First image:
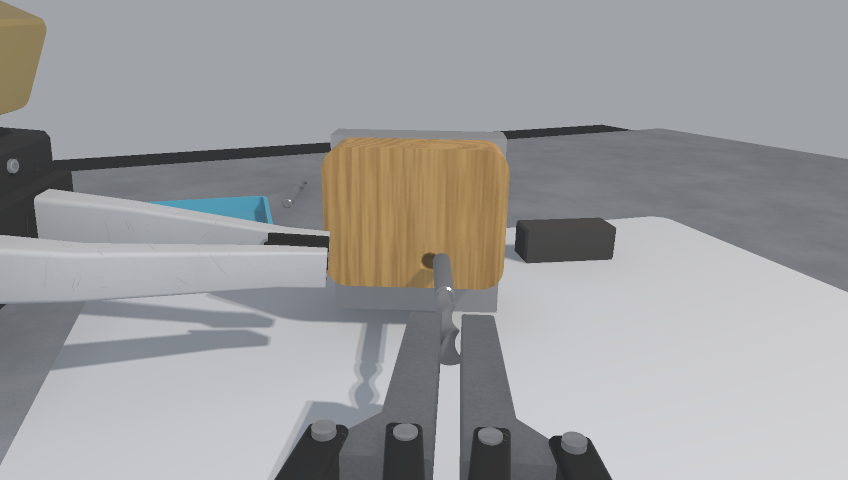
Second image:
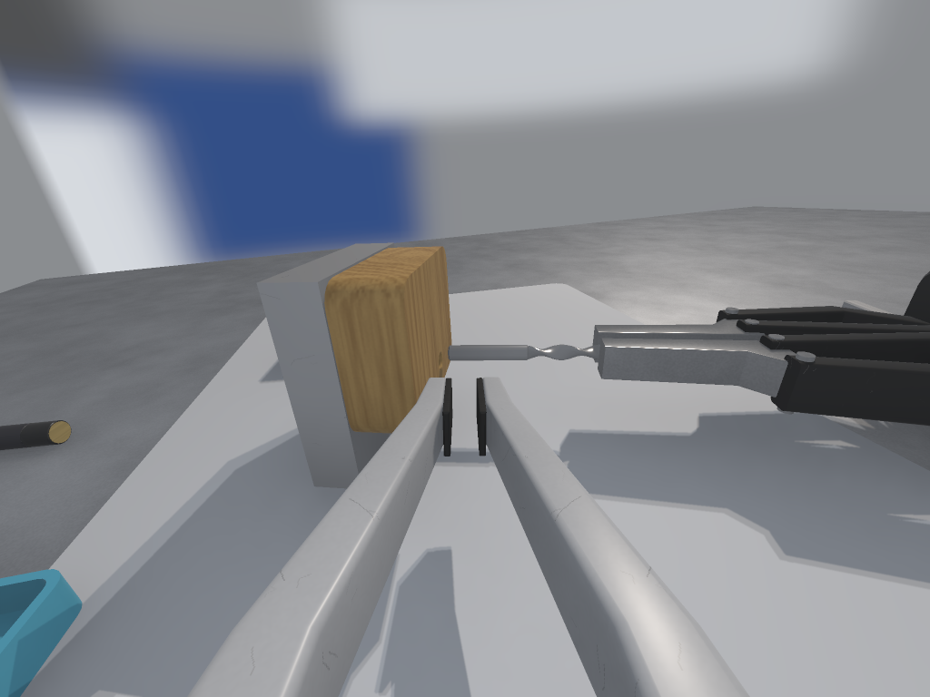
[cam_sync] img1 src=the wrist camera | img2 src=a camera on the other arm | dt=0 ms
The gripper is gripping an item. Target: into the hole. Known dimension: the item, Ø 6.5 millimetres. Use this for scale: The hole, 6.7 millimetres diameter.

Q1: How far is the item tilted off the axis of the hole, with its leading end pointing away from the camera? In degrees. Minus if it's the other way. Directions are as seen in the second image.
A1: -2
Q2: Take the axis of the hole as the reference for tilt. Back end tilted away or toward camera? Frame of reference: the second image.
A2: away
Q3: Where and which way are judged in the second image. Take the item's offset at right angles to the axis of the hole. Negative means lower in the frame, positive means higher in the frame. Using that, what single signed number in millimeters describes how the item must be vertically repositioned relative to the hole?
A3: -3.6 mm
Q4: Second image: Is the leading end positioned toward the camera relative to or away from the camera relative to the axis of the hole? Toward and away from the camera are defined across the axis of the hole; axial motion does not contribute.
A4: Away
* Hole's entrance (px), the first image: [430, 262]
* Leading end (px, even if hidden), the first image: [441, 260]
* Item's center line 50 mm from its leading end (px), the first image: [447, 320]
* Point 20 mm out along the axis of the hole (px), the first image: [428, 282]
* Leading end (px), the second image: [448, 352]
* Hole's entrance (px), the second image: [440, 361]
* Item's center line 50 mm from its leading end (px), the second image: [570, 352]
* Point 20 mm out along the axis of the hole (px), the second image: [489, 362]
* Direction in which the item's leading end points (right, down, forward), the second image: [-1.00, 0.01, 0.09]
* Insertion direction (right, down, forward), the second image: [-0.99, -0.01, 0.13]
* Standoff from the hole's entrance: 2.8 mm
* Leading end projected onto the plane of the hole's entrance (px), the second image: [442, 352]
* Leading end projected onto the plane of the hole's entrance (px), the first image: [441, 258]
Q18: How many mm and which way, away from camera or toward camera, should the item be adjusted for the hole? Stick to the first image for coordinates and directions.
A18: 2.1 mm away from the camera.
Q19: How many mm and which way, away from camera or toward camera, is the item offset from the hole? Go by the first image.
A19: 2.1 mm toward the camera.
